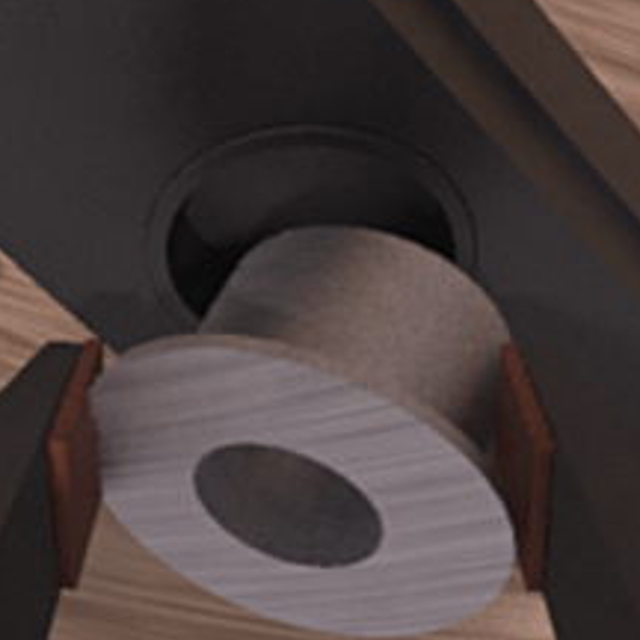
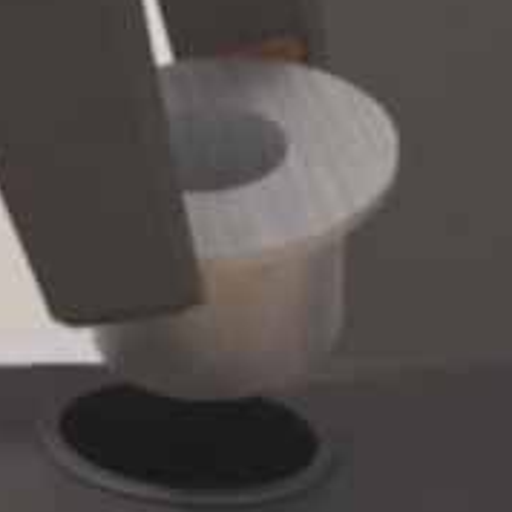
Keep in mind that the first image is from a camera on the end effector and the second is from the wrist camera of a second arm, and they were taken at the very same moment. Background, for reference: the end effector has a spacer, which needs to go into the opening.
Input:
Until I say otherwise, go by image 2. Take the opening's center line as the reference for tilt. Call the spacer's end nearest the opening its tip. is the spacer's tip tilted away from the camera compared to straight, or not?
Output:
yes

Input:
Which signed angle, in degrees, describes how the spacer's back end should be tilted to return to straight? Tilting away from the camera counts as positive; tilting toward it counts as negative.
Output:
+18.8°

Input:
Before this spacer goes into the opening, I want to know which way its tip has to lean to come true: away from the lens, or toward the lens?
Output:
Toward the lens

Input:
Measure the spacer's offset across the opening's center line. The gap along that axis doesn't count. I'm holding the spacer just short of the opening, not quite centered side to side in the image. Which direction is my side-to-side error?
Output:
Rightward.

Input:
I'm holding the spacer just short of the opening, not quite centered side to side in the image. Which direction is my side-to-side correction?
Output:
Leftward.

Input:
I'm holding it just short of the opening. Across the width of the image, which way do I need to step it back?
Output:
To the left.

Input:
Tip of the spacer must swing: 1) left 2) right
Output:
1

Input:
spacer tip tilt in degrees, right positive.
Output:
6.2

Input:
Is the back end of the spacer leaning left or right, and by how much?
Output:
Left, 6.2°

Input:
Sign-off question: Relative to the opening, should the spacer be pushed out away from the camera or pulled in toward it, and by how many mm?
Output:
In toward the camera, 6.1 mm

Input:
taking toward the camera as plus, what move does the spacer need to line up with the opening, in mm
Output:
+6.1 mm

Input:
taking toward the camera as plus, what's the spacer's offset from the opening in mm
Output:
-6.1 mm
